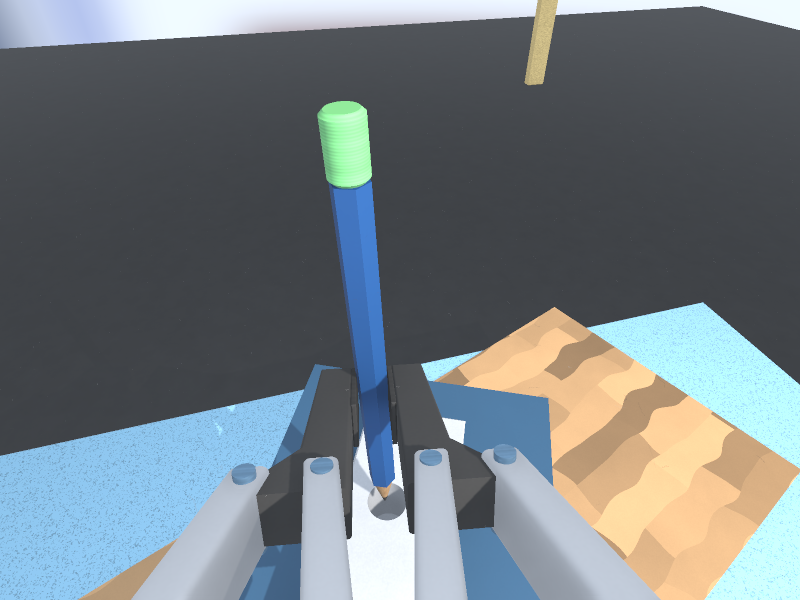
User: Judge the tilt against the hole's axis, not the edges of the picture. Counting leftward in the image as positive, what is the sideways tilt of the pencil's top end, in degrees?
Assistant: 2.1°

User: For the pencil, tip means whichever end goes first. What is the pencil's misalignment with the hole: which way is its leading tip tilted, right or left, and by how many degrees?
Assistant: Right, 2.1 degrees

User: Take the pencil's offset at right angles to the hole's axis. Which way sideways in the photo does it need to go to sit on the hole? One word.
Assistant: right

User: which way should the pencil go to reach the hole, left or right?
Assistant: right
